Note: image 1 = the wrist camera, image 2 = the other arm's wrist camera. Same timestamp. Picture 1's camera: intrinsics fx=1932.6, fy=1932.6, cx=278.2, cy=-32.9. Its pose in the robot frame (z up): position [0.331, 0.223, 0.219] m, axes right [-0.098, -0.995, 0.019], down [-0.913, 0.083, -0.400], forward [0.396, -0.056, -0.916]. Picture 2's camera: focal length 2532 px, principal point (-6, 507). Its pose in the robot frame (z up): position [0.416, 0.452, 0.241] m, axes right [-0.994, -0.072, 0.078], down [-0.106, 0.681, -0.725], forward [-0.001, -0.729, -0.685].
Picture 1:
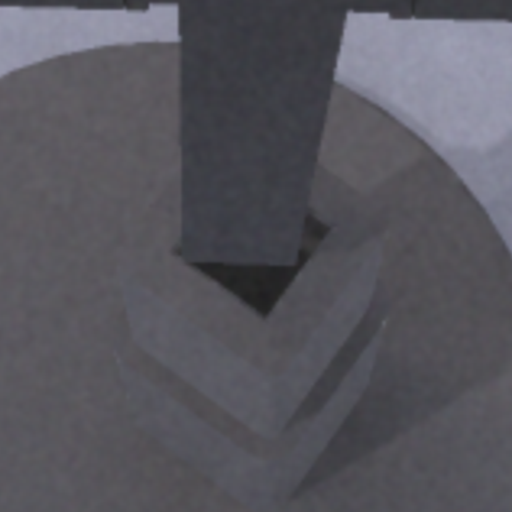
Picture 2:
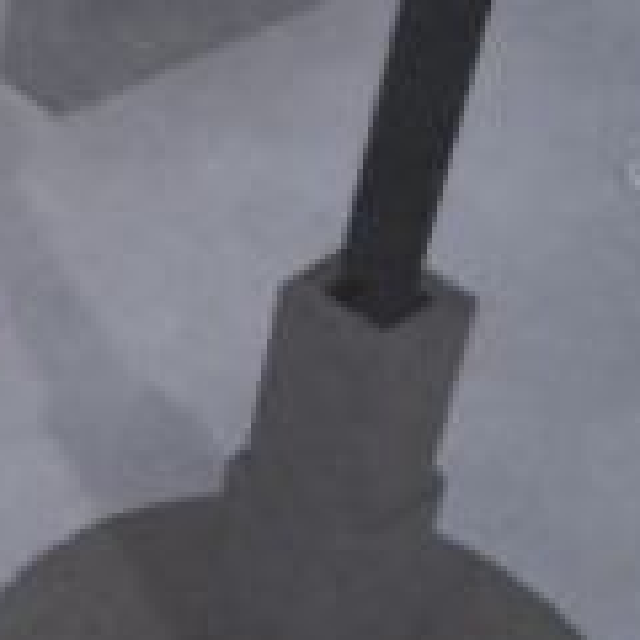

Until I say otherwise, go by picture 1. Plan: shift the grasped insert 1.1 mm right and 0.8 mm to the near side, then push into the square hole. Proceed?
Not yet. Twist the grasped insert 34 degrees clockwise, as seen from its upper end. Then make that move, and push it straight in.
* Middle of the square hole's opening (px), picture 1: (253, 239)
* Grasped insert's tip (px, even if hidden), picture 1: (240, 210)
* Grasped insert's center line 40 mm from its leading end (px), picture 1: (256, 37)
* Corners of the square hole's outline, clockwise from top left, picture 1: (241, 164), (331, 227), (266, 316), (175, 251)
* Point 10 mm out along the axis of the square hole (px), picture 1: (254, 205)
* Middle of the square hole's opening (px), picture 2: (378, 294)
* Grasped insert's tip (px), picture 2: (380, 260)
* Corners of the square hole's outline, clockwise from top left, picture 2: (322, 290), (373, 259), (435, 298), (384, 330)
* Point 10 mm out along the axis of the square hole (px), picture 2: (395, 225)
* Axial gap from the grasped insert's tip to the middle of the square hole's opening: 5.7 mm
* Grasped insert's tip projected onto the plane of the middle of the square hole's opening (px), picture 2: (371, 298)
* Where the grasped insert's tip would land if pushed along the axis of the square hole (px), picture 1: (240, 229)
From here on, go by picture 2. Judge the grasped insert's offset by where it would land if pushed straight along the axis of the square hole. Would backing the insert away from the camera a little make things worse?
No
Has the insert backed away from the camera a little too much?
No
